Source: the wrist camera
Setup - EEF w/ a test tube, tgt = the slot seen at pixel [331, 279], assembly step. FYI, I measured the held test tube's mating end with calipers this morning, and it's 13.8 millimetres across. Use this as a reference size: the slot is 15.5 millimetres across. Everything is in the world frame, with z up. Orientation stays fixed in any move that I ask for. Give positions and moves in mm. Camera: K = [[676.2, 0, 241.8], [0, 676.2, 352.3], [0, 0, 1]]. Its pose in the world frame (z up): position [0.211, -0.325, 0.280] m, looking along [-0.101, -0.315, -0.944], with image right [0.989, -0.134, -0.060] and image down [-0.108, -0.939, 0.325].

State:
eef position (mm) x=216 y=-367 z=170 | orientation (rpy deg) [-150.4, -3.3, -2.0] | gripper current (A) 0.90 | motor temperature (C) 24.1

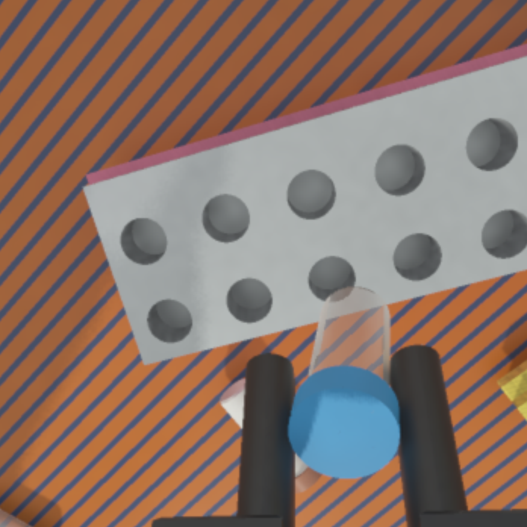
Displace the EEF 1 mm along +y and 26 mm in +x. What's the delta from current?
x=26 y=1 z=0
